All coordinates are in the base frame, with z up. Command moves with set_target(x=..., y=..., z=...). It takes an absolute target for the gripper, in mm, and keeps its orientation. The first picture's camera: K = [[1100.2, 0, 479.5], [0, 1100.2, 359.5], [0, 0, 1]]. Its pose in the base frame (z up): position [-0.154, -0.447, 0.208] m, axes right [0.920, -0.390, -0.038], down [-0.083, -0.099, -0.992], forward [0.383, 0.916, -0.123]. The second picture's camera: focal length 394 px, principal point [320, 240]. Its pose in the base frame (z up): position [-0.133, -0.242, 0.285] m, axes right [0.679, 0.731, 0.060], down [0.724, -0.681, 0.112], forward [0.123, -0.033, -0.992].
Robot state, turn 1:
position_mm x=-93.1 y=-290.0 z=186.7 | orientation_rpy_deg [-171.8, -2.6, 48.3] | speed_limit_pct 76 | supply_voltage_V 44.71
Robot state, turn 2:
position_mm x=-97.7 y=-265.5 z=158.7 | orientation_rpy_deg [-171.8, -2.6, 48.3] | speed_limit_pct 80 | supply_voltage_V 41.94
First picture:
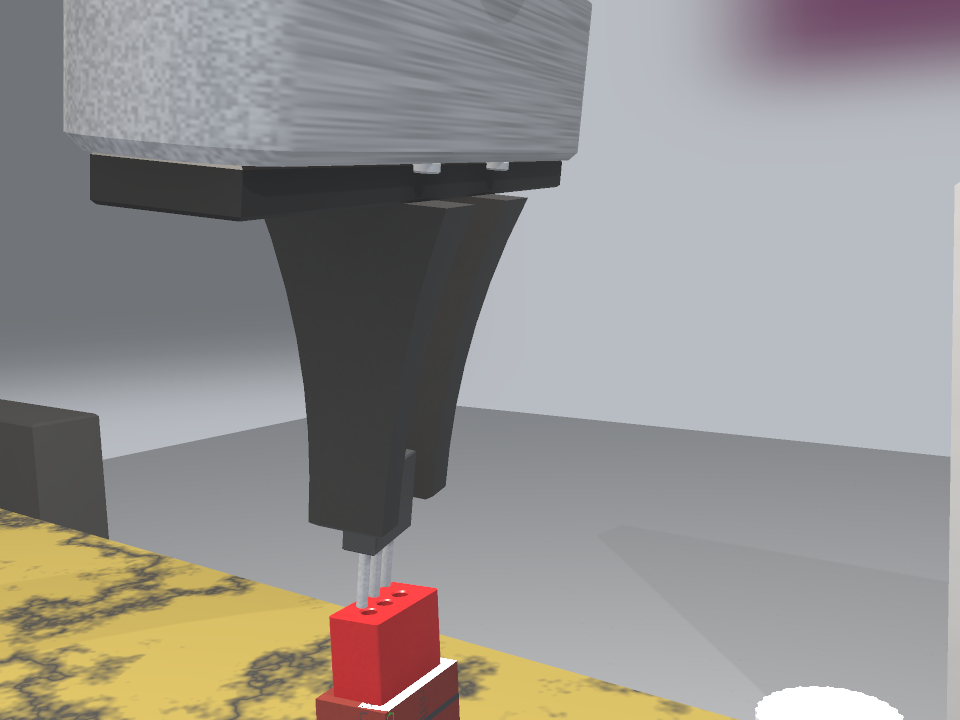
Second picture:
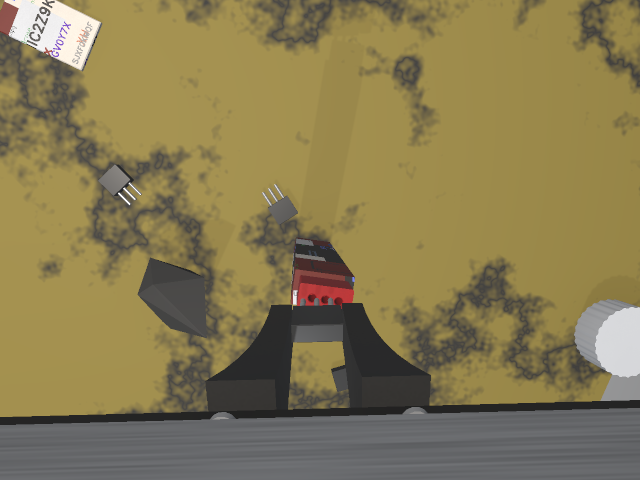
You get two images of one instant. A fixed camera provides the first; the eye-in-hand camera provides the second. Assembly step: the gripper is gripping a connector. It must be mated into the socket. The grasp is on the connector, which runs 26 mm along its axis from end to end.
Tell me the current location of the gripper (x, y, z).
x=-97.7 y=-265.5 z=158.7
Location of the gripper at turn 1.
x=-93.1 y=-290.0 z=186.7
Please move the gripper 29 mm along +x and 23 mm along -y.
set_target(x=-68.7, y=-288.5, z=158.7)
